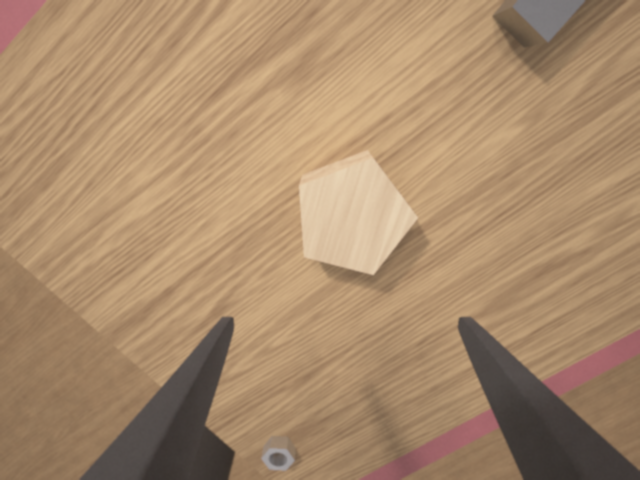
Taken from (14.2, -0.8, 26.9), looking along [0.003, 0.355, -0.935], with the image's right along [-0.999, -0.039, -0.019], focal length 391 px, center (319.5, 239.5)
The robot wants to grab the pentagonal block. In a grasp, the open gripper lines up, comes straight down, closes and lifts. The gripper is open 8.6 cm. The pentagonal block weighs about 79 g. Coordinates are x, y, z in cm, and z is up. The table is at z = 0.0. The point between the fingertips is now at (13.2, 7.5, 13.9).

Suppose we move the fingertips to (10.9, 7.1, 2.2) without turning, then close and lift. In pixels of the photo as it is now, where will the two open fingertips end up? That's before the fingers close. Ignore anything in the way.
(307, 221) and (438, 220)

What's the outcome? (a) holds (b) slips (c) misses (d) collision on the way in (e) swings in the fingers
d

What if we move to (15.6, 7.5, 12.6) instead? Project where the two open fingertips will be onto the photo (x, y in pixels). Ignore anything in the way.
(182, 303) and (389, 302)

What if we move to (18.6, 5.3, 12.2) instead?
(107, 246) and (318, 245)

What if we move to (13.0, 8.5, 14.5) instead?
(236, 354) and (462, 354)

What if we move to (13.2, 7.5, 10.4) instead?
(250, 281) and (434, 281)
